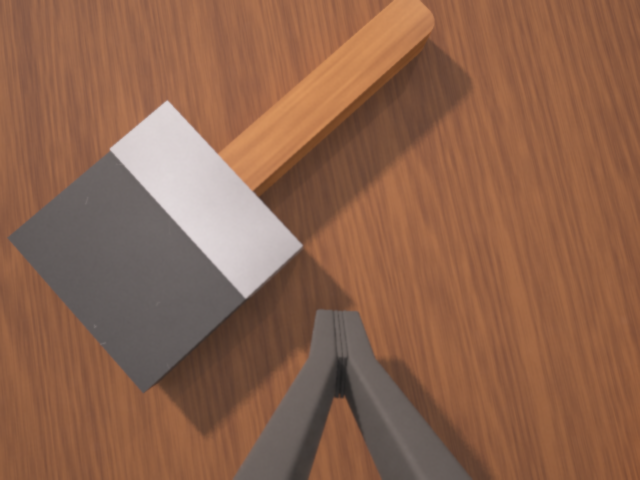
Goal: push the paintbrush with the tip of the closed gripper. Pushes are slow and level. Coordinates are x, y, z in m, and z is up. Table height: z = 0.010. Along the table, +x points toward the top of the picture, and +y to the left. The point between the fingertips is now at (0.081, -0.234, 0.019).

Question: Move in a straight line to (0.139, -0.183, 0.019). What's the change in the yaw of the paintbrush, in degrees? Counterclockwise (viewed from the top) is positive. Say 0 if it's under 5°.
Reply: 0

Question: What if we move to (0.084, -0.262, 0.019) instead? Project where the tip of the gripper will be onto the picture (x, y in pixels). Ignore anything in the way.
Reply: (416, 320)

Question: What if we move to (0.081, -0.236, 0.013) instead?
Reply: (340, 326)

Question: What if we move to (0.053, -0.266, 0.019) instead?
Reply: (429, 412)

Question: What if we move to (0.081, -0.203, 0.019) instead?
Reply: (245, 329)
